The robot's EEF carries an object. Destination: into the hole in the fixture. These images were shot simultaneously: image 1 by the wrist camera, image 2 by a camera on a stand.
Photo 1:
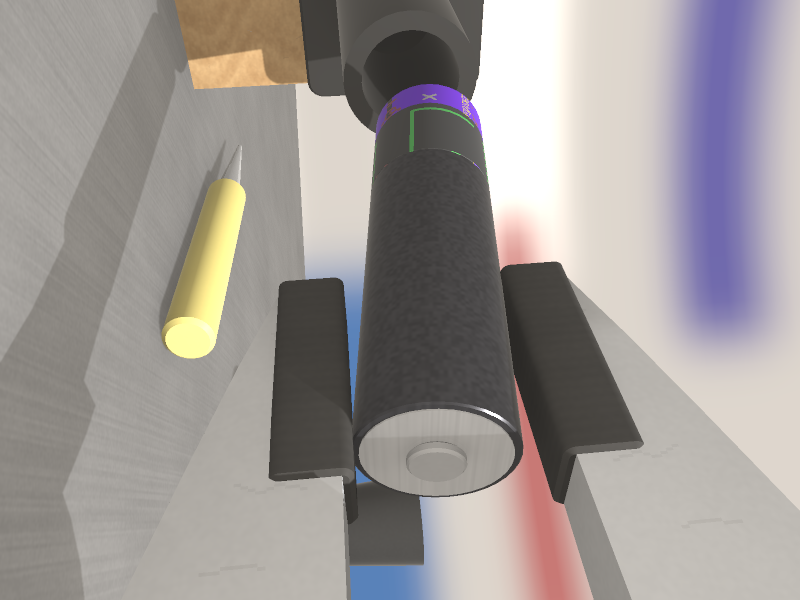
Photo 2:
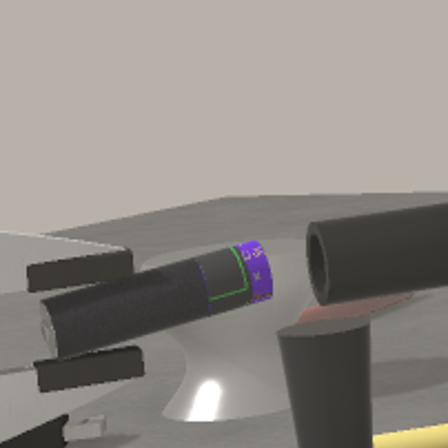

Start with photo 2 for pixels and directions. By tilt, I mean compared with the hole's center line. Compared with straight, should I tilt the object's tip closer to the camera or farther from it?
Closer to the camera.

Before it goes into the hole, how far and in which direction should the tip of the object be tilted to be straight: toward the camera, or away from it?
3° toward the camera

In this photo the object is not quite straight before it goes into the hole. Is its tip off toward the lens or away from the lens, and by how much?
Away from the lens, 3°

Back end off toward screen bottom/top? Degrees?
Toward screen bottom, 7°

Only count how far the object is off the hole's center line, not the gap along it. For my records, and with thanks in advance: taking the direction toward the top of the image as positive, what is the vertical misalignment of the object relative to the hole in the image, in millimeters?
+0.9 mm

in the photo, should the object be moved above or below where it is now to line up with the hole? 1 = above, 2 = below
2

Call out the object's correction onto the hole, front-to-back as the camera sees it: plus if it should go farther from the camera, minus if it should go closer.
+2.4 mm

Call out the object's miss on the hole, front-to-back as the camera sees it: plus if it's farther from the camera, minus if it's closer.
-2.4 mm
